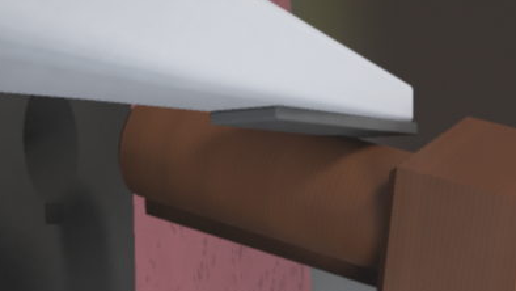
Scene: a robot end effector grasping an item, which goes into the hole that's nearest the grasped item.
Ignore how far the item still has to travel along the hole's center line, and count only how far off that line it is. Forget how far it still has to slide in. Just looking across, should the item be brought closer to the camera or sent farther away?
closer
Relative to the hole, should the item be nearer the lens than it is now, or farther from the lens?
Nearer
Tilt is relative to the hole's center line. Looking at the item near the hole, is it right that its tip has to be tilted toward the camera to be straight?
Yes
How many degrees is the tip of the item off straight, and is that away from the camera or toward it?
15.0°, away from the camera
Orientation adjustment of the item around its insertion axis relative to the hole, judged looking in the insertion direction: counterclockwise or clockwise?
clockwise
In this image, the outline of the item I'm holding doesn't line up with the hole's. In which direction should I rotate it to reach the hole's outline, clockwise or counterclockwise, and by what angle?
Clockwise, 22.0°.
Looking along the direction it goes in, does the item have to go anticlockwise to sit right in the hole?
No
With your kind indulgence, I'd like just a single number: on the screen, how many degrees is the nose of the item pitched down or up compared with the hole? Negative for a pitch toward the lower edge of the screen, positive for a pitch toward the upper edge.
+15.1°
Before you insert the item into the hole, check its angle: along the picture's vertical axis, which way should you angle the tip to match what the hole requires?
Down
